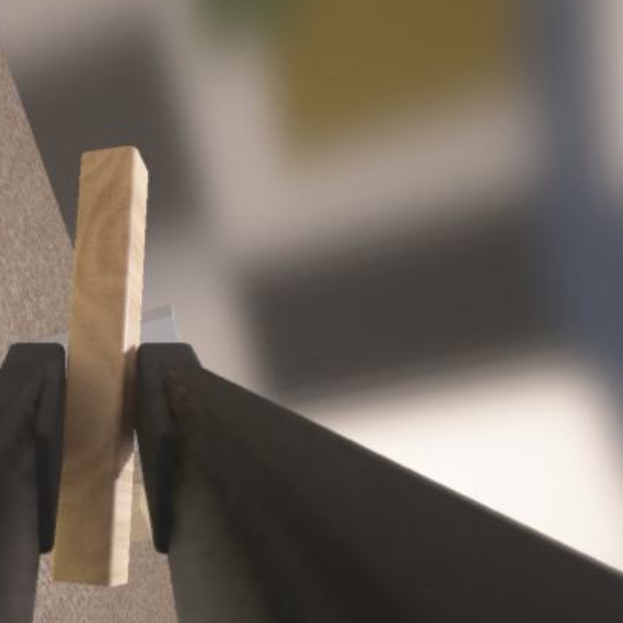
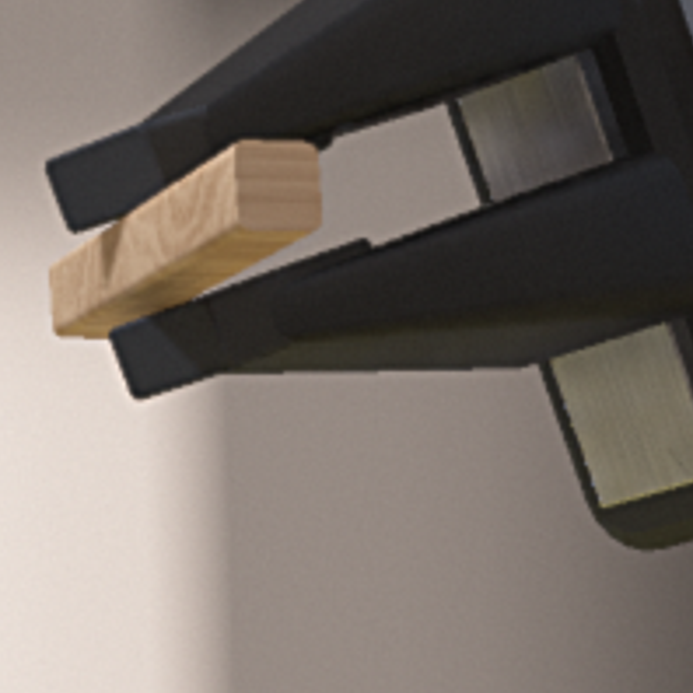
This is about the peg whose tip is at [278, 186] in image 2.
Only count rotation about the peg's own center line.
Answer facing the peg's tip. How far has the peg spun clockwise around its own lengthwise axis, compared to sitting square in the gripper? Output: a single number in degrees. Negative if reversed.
19

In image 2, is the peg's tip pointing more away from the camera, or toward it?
Toward
